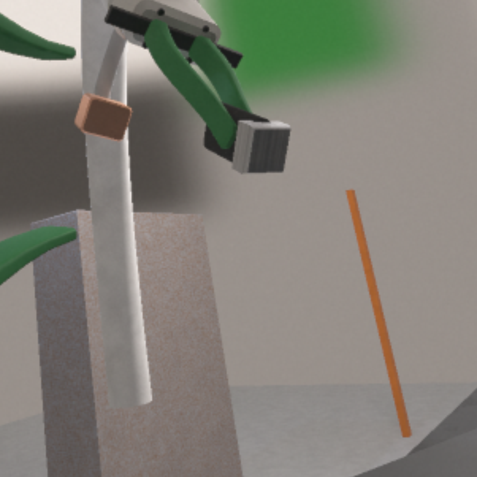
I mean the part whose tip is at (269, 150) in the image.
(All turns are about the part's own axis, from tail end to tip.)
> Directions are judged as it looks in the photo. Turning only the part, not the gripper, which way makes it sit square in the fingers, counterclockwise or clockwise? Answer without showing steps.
Clockwise
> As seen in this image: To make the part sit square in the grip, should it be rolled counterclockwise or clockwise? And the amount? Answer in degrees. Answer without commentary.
13.1° clockwise
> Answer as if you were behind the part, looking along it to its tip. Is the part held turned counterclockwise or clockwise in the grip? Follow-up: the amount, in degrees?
13.1° clockwise
